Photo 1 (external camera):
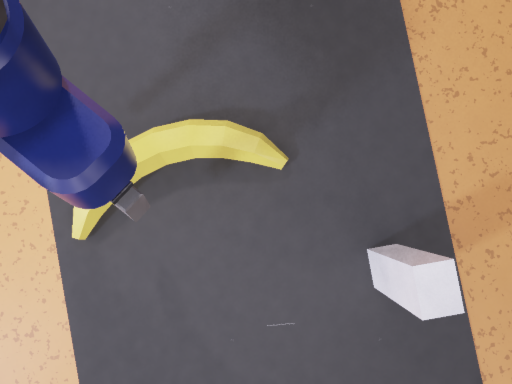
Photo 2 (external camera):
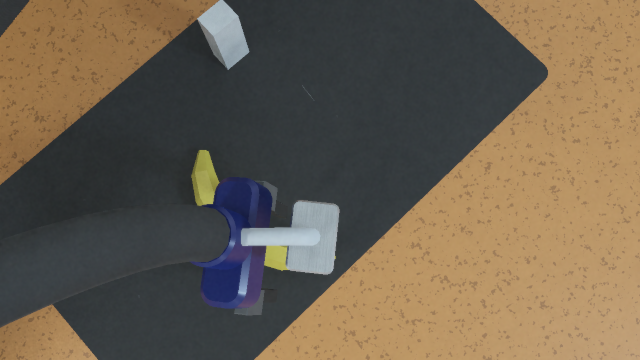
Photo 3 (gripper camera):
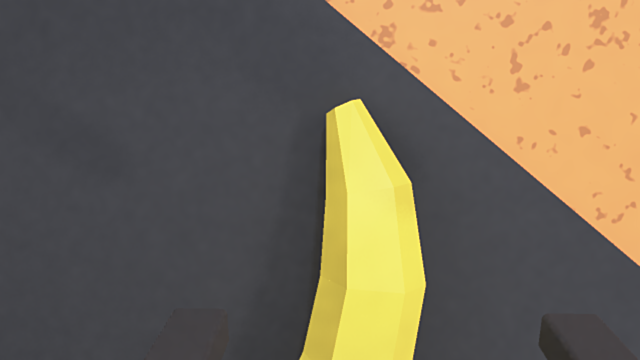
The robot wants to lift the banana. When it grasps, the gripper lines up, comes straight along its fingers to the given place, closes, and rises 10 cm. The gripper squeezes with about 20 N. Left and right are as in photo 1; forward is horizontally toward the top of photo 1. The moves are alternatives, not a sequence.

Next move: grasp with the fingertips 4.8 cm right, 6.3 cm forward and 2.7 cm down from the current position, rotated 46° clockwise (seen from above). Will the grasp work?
No.

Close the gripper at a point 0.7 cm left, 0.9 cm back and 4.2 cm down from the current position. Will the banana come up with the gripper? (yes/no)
yes

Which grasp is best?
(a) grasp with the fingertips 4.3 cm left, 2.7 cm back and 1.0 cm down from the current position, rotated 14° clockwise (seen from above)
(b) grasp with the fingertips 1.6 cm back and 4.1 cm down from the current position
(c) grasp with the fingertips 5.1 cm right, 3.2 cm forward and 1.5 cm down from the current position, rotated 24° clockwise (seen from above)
(b)

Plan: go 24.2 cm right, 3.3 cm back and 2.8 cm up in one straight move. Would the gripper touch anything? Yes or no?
Yes

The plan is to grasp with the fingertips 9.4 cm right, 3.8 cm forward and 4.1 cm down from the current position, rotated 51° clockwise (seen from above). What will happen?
It's held firmly, and lifts cleanly.

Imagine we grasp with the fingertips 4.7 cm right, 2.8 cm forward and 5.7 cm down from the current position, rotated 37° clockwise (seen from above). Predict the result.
A finger hits the table on the way in.

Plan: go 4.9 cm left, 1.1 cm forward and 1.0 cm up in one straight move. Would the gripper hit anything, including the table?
No

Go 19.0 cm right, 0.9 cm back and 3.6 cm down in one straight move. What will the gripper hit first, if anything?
The banana
